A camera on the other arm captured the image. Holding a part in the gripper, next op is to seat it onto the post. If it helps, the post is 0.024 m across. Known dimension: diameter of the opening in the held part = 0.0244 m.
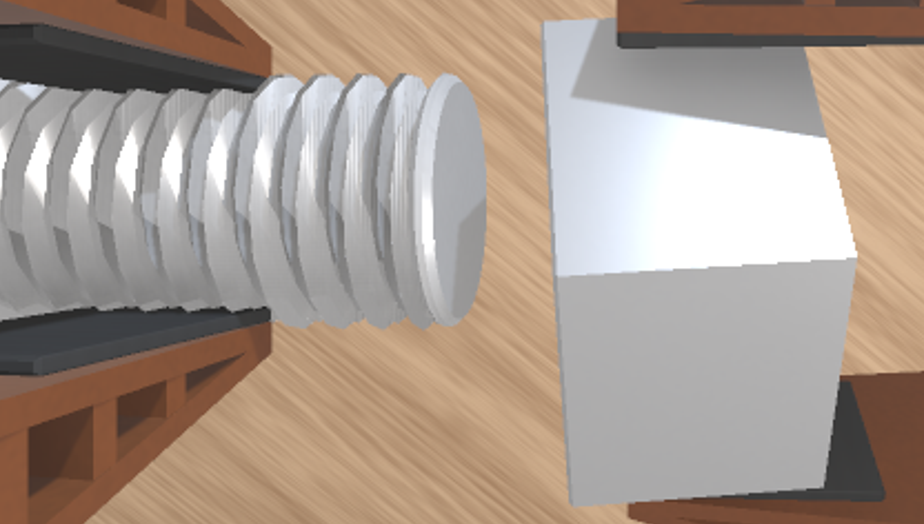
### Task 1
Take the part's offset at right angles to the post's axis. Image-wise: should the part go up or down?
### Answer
Up

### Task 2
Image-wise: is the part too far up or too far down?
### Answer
Too far down

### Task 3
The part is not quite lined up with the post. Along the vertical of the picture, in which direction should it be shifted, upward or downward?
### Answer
Upward

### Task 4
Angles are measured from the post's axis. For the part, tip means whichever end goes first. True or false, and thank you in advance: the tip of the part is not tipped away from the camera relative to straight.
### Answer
True

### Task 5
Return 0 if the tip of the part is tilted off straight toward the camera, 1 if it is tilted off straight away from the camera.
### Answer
0

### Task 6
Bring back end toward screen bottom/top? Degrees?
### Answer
Toward screen bottom, 4°

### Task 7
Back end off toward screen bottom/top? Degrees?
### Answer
Toward screen top, 4°
